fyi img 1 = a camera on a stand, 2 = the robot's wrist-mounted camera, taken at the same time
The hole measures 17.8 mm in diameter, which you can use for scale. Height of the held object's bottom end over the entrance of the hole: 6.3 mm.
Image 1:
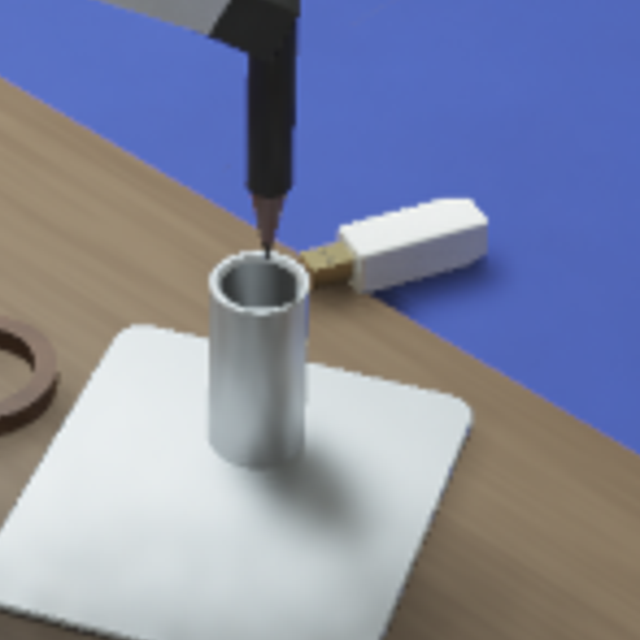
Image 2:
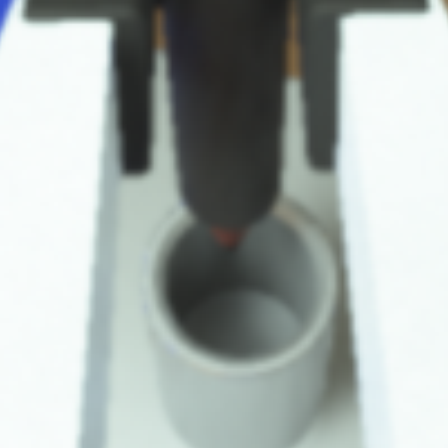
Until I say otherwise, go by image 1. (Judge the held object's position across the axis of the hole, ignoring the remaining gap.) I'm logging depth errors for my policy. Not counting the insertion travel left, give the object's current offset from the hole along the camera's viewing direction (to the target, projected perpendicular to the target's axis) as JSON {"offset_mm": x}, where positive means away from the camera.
{"offset_mm": 0.9}
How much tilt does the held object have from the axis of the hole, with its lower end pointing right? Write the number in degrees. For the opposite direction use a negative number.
0
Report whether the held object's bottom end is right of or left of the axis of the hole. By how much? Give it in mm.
1.5 mm right
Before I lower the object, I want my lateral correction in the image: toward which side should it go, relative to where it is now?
The left.
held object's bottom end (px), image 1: (267, 257)
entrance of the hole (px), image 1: (259, 281)
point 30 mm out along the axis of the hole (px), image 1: (262, 174)
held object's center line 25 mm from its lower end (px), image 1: (269, 168)
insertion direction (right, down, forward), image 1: [-0.03, 0.87, 0.49]
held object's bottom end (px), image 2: (231, 246)
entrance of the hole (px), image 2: (240, 277)
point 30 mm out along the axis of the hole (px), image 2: (239, 182)
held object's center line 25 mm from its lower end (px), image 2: (229, 163)
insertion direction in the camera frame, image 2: [0.01, 0.52, 0.85]
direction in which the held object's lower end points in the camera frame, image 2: [0.01, 0.52, 0.85]
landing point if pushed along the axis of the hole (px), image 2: (231, 264)
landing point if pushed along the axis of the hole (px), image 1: (266, 279)
